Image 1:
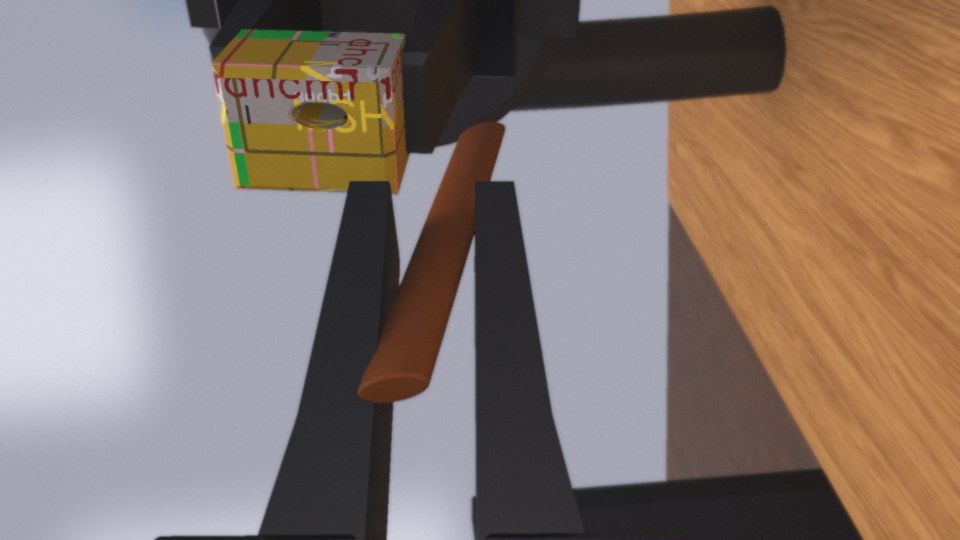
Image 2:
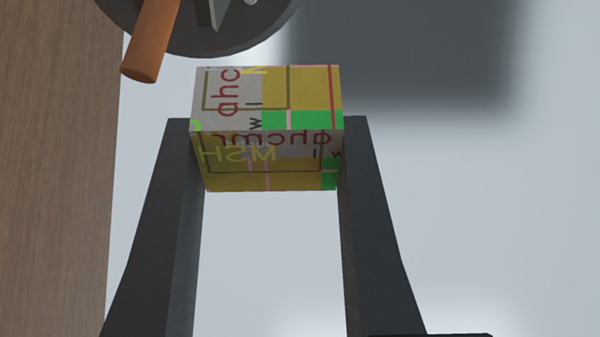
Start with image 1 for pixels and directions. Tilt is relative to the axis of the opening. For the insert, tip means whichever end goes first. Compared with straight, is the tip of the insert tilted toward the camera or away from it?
The tip is tilted 2° toward the camera.

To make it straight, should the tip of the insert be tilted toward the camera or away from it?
The tip should be tilted 2° away from the camera.

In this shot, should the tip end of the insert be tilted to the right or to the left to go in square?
It should be tilted to the left.

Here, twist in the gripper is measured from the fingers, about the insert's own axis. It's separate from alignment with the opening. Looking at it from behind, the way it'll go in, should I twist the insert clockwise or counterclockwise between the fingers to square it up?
clockwise

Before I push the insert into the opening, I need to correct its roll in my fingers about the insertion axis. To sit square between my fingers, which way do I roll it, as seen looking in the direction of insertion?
Clockwise

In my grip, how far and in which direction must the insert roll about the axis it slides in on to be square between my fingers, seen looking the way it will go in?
24° clockwise

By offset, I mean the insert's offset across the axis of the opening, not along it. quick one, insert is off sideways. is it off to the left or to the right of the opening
to the right

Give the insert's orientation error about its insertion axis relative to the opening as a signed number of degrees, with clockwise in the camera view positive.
-24°

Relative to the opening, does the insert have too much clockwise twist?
No.
